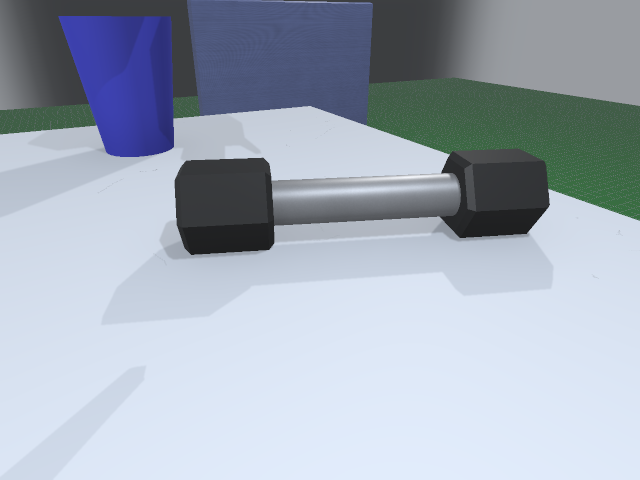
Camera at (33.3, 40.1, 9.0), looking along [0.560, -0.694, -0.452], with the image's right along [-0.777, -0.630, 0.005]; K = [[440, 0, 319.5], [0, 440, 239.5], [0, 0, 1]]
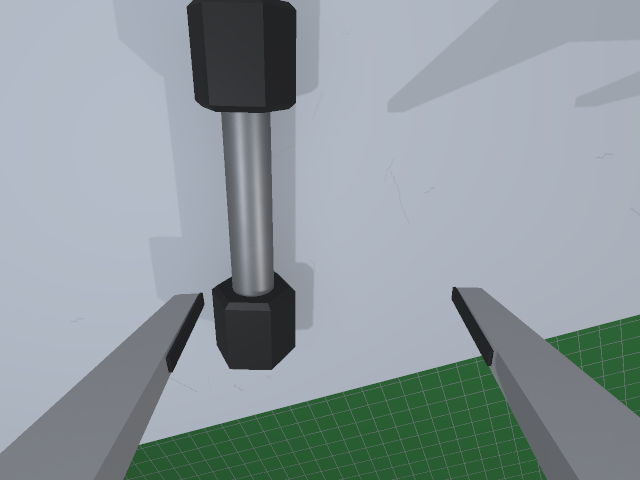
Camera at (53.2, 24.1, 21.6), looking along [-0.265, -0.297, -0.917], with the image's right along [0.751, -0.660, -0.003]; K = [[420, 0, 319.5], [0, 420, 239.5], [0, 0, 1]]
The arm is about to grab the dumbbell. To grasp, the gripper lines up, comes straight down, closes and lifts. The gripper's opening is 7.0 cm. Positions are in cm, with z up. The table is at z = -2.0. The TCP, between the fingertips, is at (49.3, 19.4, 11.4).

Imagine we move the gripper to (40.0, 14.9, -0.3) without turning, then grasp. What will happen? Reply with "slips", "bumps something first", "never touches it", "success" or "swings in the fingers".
swings in the fingers

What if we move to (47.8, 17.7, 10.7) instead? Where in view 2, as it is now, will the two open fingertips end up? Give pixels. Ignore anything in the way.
(216, 349) and (436, 344)

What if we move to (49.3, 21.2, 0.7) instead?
(231, 164) and (370, 160)

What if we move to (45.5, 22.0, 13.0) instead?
(9, 350) and (284, 345)

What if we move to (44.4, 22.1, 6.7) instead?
(100, 262) and (276, 257)
